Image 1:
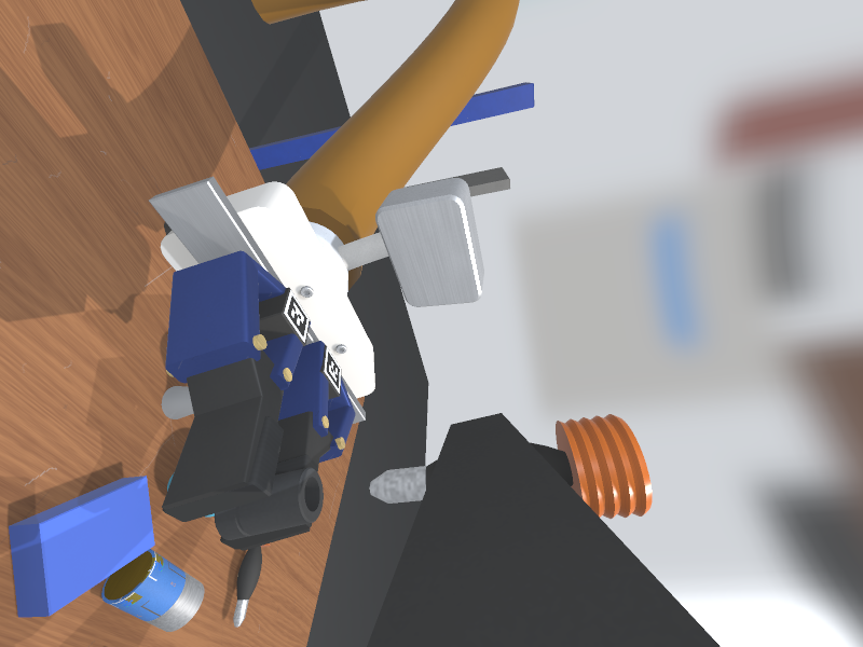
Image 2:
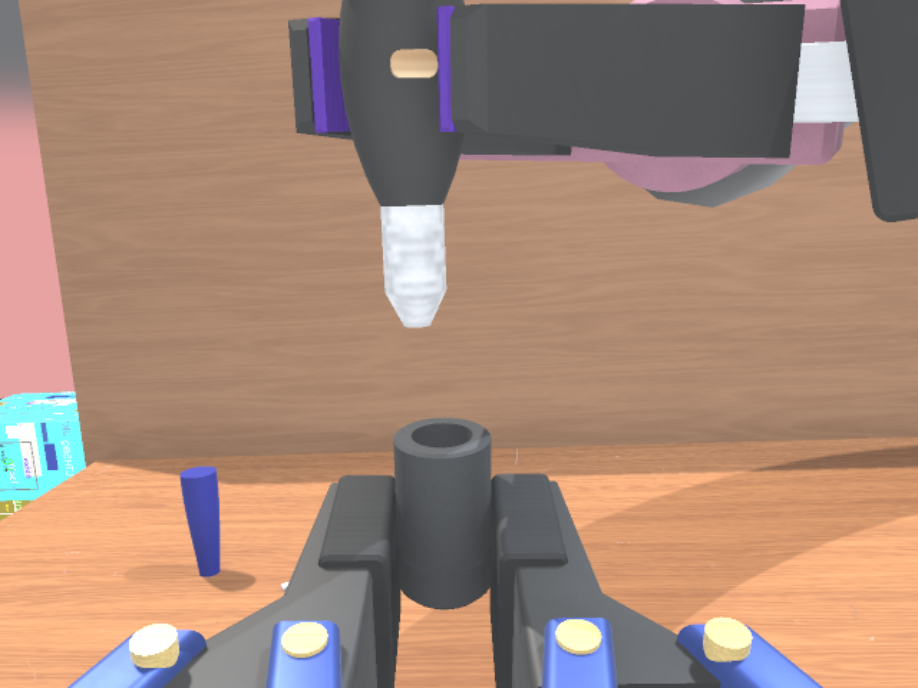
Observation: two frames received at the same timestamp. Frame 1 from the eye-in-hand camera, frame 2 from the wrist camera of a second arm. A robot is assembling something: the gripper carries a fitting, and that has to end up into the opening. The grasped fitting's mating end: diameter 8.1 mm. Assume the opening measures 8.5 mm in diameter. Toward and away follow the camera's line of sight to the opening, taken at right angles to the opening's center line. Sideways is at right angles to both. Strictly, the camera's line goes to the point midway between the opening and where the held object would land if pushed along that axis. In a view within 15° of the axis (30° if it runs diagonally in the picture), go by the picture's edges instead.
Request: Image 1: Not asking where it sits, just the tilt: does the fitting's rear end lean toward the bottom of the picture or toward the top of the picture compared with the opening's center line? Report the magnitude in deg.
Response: Down, 6 degrees
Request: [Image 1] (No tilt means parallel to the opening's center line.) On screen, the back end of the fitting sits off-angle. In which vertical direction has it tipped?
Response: Down
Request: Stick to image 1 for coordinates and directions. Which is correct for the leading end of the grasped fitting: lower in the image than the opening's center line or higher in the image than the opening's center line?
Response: Lower
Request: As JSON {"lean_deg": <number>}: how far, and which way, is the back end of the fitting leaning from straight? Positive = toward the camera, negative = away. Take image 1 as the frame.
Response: {"lean_deg": 2}
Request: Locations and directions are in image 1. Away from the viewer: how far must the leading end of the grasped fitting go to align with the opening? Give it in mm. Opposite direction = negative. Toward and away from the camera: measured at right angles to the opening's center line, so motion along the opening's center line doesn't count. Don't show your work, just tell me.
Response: -2.4
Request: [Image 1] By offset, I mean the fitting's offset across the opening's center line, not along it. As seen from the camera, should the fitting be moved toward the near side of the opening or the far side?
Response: near
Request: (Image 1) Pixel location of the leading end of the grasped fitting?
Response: (372, 488)
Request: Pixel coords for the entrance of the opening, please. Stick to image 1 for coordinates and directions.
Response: (312, 493)
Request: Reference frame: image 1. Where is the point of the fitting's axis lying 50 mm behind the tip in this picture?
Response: (563, 468)
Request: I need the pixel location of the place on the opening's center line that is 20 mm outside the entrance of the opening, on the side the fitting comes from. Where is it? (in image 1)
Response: (384, 478)
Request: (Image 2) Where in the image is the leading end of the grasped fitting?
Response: (417, 325)
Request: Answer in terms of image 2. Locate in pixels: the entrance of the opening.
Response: (442, 435)
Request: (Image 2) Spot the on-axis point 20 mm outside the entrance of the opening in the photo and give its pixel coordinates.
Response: (438, 293)
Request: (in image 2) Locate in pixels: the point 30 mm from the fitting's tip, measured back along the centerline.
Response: (406, 90)
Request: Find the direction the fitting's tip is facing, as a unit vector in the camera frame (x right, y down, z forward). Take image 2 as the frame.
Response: [0.03, 0.98, 0.19]
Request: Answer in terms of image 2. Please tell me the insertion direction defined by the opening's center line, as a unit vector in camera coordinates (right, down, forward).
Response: [0.02, 0.96, 0.29]
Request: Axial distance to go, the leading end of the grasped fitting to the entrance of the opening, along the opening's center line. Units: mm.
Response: 15.6 mm
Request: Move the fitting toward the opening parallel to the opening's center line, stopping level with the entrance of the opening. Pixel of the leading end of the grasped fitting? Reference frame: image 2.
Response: (420, 434)
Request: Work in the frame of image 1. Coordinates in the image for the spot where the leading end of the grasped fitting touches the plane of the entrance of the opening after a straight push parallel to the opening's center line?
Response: (317, 500)
